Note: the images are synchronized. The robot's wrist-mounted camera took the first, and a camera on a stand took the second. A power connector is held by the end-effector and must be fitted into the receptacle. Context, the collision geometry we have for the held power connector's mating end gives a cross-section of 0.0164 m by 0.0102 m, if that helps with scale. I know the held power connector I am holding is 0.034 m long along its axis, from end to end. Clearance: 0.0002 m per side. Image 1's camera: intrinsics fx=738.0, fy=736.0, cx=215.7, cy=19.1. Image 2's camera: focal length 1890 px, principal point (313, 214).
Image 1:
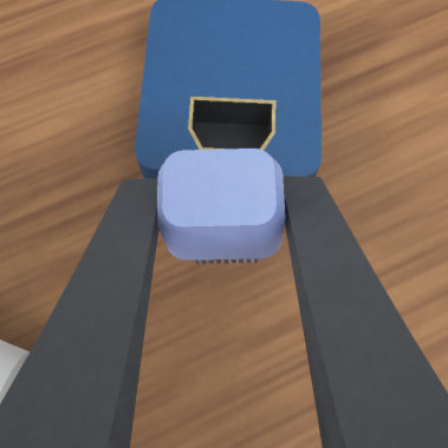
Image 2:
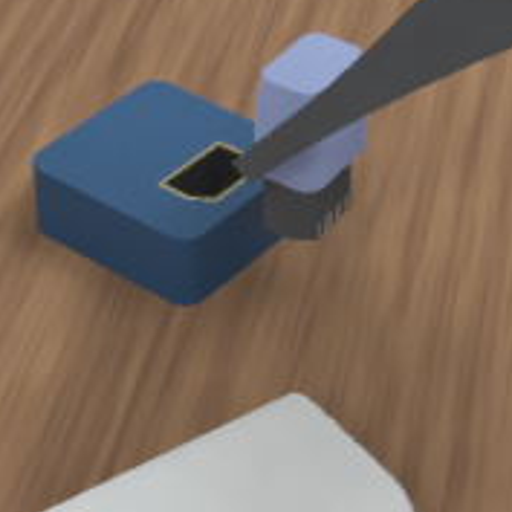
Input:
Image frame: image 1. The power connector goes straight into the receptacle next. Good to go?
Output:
No. Roll the power connector 4° clockwise, as seen from its top. Move the power connector 1 mm right and 23 mm away from the camera. Then push it straight in.
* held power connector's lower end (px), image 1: (226, 236)
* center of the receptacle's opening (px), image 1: (231, 125)
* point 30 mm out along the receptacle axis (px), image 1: (233, 64)
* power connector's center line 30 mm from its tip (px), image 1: (219, 193)
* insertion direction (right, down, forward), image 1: [0.01, 0.48, 0.88]
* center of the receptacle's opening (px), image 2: (212, 174)
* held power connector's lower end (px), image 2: (310, 215)
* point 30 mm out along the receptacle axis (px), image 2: (212, 41)
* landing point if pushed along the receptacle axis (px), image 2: (310, 221)
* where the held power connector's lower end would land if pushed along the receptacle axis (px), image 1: (226, 238)
